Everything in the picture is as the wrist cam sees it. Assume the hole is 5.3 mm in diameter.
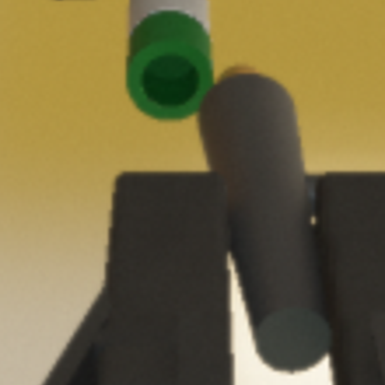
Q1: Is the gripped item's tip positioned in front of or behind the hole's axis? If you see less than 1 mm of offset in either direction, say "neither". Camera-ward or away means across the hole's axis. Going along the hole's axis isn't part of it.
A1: neither

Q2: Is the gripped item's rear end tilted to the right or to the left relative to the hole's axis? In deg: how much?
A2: 2° right

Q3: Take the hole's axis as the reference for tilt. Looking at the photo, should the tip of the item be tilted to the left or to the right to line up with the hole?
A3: To the right.

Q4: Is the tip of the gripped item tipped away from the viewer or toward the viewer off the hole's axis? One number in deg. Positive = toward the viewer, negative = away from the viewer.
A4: 1

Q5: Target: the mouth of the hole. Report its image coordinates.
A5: x=170, y=81

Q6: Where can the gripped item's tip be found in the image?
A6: x=240, y=86

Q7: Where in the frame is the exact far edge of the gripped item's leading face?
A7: x=241, y=109

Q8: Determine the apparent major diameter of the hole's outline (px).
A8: 57

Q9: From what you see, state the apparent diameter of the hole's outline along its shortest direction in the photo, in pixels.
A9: 52

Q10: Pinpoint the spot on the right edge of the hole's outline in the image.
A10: x=198, y=79

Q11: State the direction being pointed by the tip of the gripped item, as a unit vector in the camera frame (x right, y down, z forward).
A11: [-0.05, -0.33, 0.94]

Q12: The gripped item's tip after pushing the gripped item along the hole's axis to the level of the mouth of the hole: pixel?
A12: x=239, y=81

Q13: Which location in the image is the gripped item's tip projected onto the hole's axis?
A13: x=170, y=86

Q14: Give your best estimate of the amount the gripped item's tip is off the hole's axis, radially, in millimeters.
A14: 6
